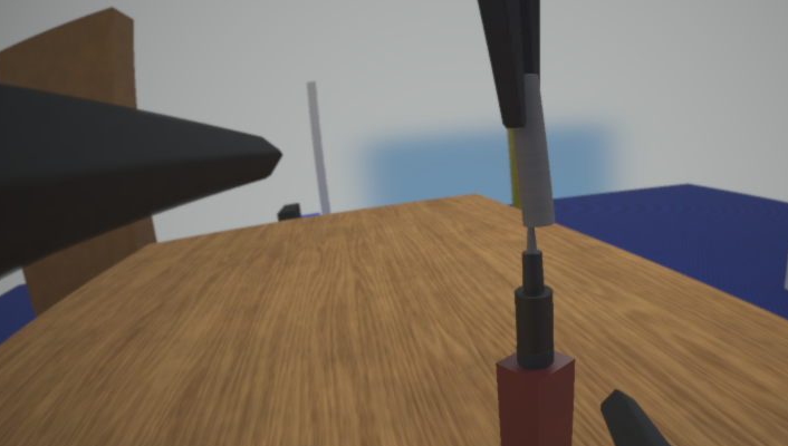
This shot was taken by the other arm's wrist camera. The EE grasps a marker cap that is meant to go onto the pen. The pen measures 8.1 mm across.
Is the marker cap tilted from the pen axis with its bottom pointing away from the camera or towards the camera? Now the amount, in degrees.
towards, 3°
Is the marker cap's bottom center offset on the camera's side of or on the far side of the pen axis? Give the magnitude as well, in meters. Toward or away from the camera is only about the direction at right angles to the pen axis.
camera's side, 0.0024 m
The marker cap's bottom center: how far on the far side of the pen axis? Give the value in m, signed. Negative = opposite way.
-0.0024
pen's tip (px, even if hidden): [530, 226]
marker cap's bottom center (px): [539, 224]
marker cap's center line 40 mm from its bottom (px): [525, 107]
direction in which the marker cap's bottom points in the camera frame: [0.13, 0.97, 0.21]
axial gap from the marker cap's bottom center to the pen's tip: 0.0010 m
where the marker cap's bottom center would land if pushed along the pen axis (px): [539, 227]
